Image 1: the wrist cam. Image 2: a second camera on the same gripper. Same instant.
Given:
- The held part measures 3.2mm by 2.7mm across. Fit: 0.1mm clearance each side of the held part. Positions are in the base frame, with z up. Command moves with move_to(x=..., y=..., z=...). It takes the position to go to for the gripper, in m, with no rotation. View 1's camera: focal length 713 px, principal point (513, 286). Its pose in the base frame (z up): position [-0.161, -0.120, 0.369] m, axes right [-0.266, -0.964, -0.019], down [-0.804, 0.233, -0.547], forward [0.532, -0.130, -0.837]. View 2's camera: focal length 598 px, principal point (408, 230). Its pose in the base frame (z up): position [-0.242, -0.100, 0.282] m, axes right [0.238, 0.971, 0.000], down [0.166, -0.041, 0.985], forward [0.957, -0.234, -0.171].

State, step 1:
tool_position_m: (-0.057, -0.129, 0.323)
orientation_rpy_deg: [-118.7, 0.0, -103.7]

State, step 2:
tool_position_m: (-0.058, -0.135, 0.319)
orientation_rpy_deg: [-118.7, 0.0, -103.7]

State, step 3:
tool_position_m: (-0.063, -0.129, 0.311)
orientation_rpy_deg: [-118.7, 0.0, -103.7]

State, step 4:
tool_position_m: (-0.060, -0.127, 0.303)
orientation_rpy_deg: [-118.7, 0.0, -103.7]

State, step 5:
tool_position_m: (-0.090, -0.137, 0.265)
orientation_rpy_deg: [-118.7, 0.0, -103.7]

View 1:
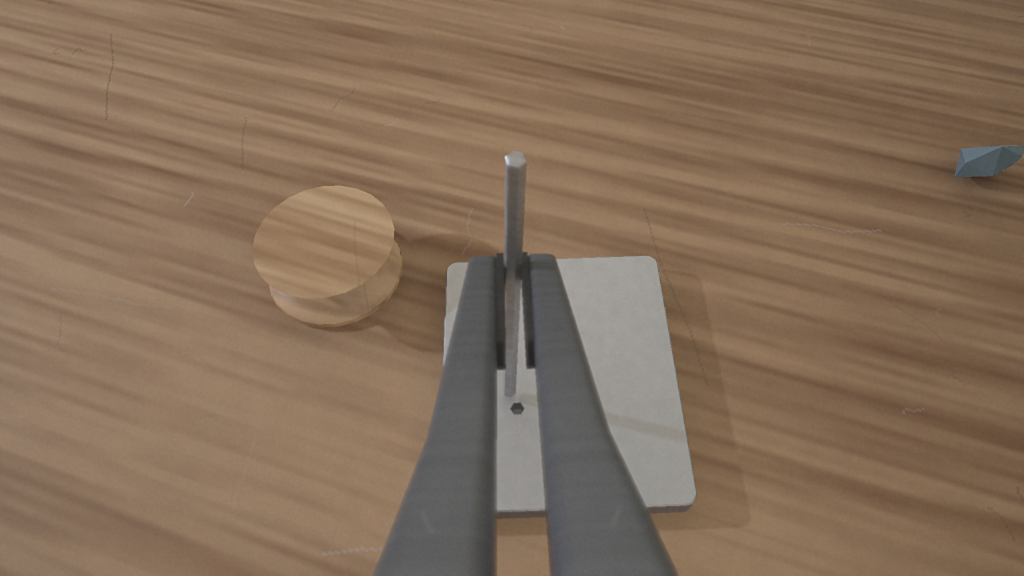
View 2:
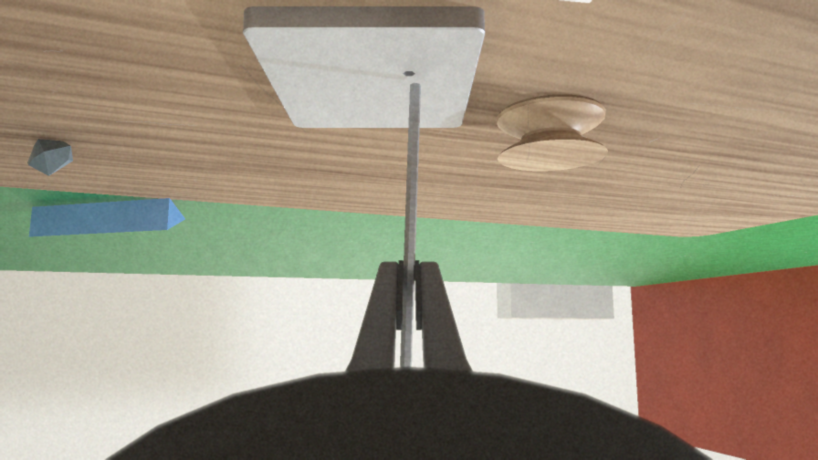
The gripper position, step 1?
(-0.057, -0.129, 0.323)
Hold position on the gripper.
move_to(x=-0.090, y=-0.137, z=0.265)
